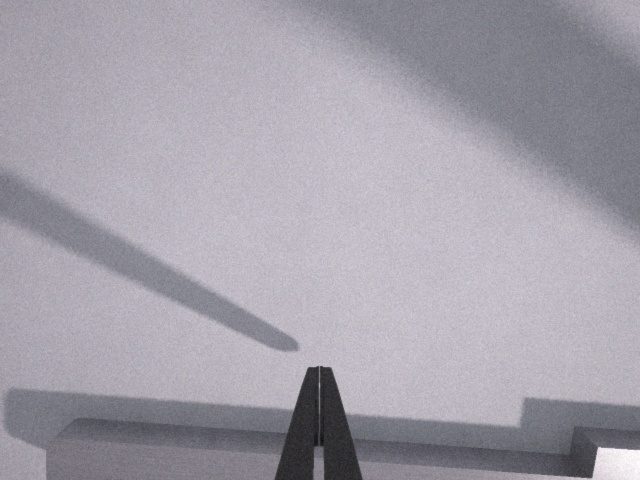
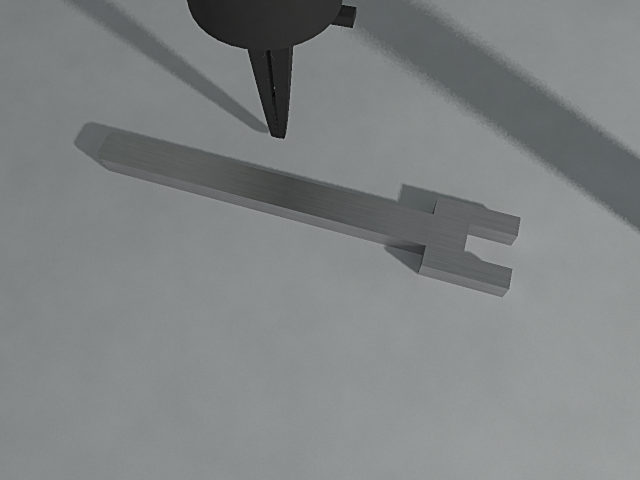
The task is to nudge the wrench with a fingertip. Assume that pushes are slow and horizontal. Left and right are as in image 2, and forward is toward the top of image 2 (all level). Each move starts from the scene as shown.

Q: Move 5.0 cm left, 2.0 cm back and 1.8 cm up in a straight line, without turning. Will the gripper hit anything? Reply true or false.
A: false

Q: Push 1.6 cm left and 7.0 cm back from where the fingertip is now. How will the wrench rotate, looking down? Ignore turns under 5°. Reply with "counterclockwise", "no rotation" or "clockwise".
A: counterclockwise

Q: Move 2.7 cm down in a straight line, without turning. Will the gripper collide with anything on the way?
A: Yes

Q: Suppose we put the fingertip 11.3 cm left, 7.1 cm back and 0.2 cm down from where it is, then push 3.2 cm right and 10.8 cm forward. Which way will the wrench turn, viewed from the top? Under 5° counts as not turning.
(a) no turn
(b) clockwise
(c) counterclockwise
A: b

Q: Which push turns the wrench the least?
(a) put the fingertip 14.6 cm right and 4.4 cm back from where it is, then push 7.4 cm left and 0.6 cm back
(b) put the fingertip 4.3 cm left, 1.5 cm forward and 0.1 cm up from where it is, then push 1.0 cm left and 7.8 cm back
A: (a)

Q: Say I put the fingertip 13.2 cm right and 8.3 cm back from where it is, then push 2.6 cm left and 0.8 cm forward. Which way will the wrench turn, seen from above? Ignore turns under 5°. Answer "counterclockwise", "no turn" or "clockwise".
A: no turn

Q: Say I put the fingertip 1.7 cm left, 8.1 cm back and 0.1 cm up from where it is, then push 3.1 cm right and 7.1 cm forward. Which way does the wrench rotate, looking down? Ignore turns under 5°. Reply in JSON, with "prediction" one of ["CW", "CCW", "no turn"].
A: {"prediction": "CW"}

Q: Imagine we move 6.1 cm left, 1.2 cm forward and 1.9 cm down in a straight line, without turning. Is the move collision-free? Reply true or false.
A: false

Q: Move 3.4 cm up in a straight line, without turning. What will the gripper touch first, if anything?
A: Nothing

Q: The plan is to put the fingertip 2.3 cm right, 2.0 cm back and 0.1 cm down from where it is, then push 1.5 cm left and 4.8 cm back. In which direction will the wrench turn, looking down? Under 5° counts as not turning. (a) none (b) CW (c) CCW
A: c

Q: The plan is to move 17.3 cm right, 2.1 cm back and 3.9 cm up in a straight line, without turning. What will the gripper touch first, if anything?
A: Nothing

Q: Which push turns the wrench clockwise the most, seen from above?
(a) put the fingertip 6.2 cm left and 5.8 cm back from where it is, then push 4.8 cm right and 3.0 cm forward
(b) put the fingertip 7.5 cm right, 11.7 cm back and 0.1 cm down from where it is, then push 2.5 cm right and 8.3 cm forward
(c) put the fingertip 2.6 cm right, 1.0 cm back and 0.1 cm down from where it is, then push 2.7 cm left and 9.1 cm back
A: (a)
